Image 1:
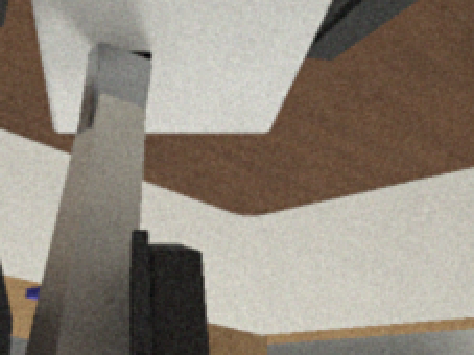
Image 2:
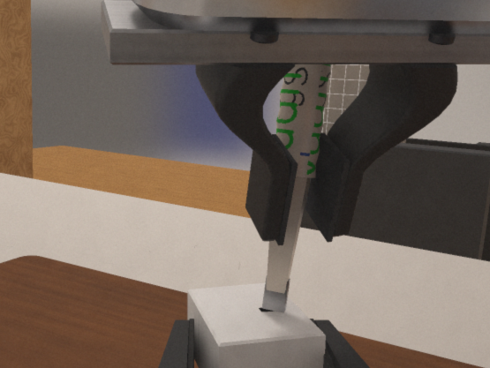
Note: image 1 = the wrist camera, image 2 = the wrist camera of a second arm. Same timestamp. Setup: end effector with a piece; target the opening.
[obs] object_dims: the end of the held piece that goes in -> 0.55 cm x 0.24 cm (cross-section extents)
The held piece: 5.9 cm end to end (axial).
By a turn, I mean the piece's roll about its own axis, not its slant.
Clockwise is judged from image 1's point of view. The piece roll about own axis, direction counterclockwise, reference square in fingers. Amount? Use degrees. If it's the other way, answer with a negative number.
-30.4
